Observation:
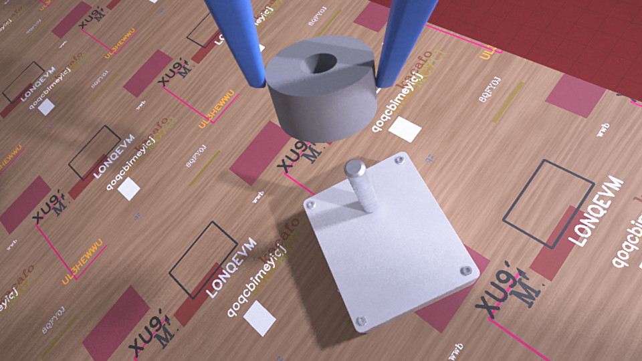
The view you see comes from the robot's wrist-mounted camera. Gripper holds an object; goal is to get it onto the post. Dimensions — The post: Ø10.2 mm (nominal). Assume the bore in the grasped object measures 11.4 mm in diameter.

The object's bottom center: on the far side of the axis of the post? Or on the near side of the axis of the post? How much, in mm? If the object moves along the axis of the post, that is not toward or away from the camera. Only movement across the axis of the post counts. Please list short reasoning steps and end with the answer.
Bottom at [327, 109], post at [353, 167]
Gap along the axis ≈ 53.9 mm
Pushed straight on, it lands at [355, 172]
Its miss has a component of 6.1 px to the near side
Scale that way ≈ 1.92 px/mm
Offset = 6.1 / 1.92 = 3.2 mm
So: 3.2 mm to the near side
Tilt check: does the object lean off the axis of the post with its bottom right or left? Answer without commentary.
Left
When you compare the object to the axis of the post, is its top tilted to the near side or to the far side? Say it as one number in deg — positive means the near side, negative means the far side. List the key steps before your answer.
If it were straight, the object would be seen about 36° from end-on
It's seen about 53° from end-on
Its top leans 53 - 36 = 17° to the far side, so its bottom points to the near side
So: -17
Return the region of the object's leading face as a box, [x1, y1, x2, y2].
[278, 81, 377, 143]
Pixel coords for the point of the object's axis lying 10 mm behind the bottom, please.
[322, 84]
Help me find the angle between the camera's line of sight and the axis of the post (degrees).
27
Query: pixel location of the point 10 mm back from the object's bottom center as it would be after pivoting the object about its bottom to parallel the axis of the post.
[319, 92]
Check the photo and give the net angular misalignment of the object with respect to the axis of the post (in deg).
20
